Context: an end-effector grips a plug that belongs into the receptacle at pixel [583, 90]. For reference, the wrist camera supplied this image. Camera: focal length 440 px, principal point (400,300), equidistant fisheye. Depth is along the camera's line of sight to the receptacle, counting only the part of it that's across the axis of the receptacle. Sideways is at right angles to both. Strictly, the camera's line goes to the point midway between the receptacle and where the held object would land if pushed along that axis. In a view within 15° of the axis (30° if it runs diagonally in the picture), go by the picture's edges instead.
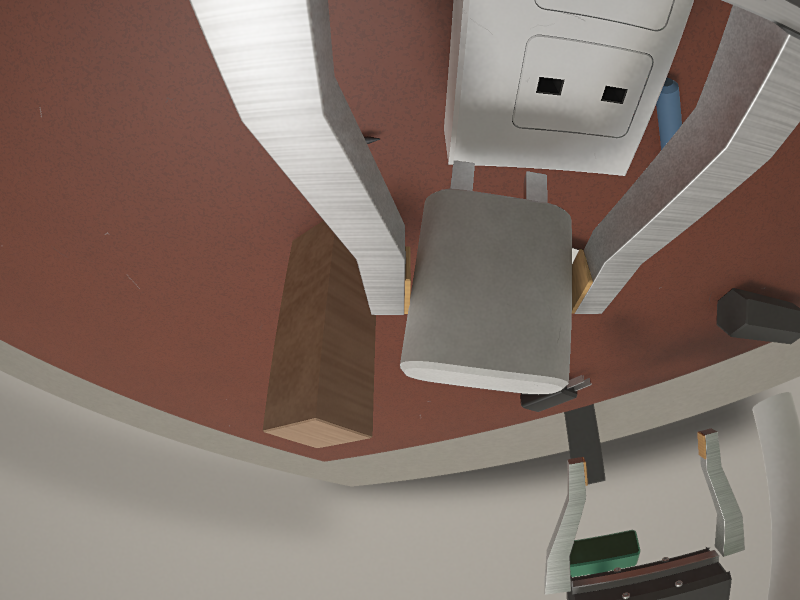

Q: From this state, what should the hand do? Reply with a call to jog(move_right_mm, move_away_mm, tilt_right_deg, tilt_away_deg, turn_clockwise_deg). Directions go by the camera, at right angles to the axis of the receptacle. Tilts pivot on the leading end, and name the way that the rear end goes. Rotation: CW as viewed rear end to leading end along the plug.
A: jog(33.6, -5.3, 15, -8, 0)

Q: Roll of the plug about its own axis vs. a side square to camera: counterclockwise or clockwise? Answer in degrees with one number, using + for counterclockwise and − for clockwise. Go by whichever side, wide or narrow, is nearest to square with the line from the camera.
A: -9
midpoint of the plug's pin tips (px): (499,169)
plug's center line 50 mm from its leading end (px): (488,330)
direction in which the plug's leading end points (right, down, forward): [0.15, -0.94, 0.32]
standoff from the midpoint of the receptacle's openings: 15.9 mm
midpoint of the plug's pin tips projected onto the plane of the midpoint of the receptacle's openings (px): (492,138)
